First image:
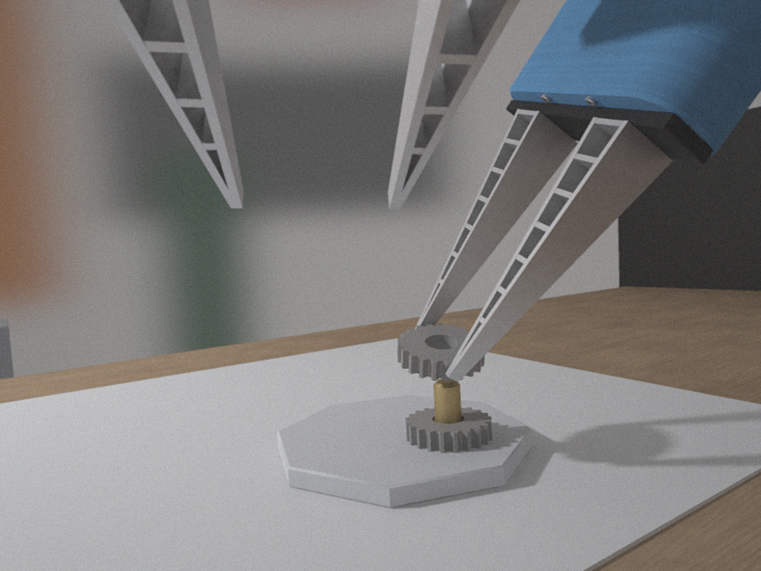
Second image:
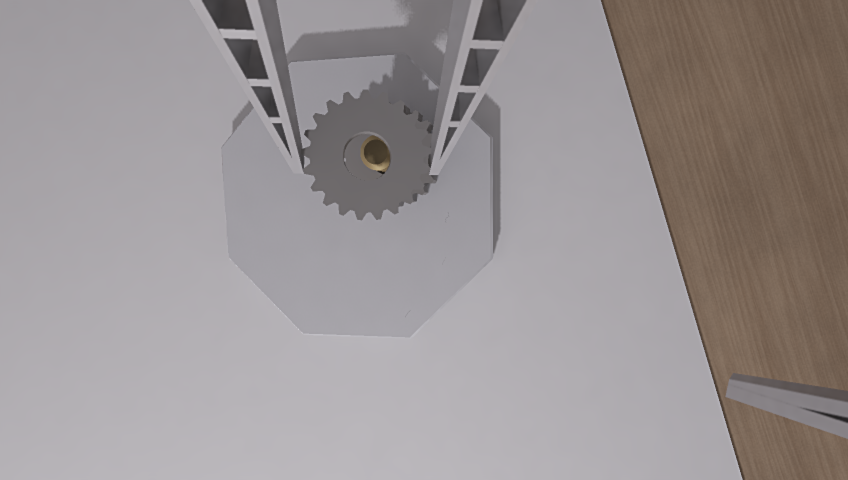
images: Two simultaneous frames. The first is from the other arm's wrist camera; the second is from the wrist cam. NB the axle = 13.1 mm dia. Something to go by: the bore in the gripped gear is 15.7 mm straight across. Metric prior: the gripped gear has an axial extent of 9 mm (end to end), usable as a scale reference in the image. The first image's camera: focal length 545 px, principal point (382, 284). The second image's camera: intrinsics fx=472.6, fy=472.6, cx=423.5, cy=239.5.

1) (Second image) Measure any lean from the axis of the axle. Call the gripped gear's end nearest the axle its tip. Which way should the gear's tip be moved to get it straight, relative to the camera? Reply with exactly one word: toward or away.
toward
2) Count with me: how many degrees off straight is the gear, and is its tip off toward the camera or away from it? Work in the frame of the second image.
17 degrees, away from the camera.
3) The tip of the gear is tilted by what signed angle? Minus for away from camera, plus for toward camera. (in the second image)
-17°
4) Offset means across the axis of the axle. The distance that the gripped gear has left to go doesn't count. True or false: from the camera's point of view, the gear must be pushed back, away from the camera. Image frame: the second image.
True
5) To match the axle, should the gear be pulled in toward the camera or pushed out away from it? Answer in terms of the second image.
Pushed out
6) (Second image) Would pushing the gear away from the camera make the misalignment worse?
No
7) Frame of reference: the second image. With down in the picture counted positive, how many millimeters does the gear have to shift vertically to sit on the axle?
-3 mm
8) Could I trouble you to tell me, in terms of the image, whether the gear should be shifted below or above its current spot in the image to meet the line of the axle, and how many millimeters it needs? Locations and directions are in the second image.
Above, 3 mm
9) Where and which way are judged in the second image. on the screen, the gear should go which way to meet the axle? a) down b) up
b
